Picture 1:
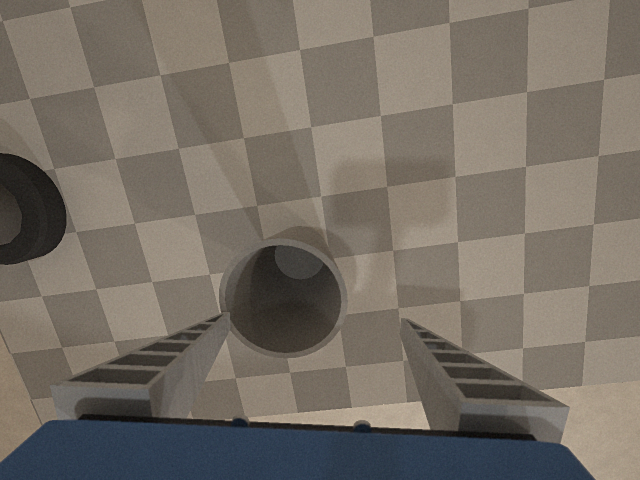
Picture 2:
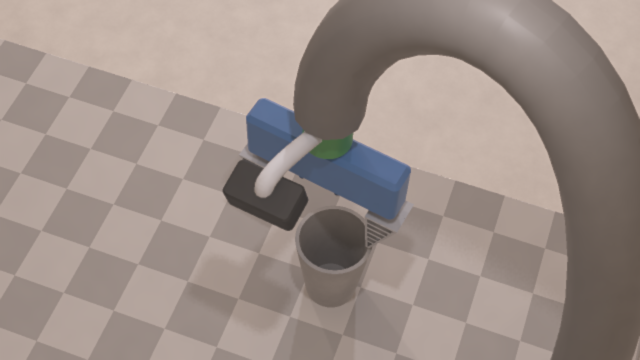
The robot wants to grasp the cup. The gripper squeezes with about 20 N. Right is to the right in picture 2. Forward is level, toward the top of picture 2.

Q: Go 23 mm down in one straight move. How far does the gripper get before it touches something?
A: About 3 mm
